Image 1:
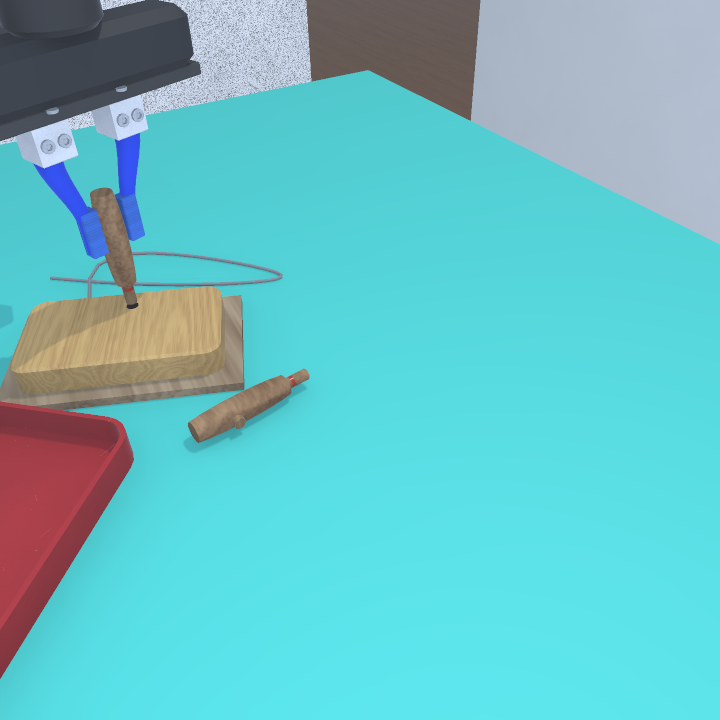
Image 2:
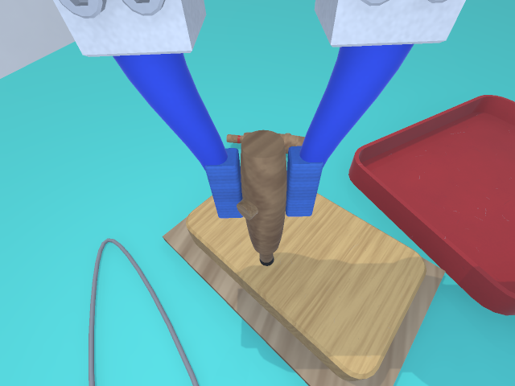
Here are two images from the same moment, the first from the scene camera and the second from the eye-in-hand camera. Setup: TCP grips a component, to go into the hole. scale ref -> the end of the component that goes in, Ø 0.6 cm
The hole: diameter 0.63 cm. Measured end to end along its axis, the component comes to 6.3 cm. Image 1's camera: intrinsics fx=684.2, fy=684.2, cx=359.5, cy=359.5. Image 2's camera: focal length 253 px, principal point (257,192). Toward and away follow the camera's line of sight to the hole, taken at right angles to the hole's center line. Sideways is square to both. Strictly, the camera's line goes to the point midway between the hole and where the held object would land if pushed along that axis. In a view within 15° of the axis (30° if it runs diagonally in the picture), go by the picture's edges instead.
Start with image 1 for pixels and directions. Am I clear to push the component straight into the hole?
Yes. It's lined up and straight, so push it straight in.
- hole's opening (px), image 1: (132,305)
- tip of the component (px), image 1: (131,301)
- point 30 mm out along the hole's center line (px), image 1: (118,257)
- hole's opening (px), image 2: (266,259)
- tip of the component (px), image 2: (266,256)
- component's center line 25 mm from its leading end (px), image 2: (265,226)
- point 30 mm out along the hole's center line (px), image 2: (265,222)
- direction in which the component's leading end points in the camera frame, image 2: [0.04, 0.63, 0.77]
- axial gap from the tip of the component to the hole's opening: 2.4 mm
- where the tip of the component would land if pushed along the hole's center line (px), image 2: (266,258)
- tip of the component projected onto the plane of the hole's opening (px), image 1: (132,305)
